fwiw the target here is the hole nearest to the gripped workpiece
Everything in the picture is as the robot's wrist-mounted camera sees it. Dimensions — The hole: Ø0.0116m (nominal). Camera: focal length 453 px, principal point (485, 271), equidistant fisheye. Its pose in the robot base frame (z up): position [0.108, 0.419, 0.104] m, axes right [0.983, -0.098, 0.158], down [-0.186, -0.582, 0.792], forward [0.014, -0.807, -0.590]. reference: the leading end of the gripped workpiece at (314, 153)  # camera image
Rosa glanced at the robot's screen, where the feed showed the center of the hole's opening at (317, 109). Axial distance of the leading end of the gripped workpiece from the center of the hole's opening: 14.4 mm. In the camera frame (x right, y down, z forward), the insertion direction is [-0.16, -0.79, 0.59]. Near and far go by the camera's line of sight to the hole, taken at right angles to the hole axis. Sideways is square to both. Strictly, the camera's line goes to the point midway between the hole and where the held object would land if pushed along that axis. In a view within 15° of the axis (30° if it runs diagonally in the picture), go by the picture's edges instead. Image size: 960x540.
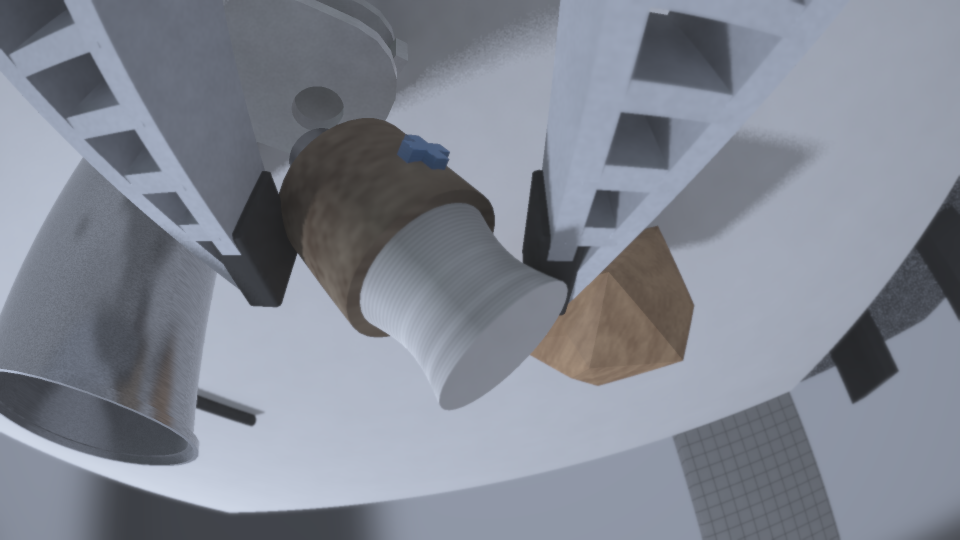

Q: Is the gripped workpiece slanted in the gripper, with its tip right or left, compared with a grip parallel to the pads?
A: Left

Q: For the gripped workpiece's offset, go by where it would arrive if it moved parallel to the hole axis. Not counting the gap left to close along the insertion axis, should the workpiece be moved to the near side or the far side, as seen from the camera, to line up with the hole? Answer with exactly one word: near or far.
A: near

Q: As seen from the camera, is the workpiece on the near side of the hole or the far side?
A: far

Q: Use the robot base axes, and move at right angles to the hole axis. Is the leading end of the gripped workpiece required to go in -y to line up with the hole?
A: No

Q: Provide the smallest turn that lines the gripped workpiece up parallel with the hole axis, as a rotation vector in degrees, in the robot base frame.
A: [-5, -32, 0]

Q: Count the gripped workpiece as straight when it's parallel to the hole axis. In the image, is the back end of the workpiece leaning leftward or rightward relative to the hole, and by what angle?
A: Rightward, 31°

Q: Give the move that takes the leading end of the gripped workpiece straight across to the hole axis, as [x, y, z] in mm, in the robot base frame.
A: [-0.7, 1.3, 0.0]

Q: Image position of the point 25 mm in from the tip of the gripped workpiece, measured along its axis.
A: (383, 225)

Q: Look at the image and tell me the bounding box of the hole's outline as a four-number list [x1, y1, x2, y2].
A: [291, 86, 343, 131]

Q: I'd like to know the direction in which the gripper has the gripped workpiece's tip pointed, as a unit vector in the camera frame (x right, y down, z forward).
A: [-0.67, -0.62, 0.42]

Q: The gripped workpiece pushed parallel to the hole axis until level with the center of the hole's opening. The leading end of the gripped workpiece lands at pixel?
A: (322, 113)
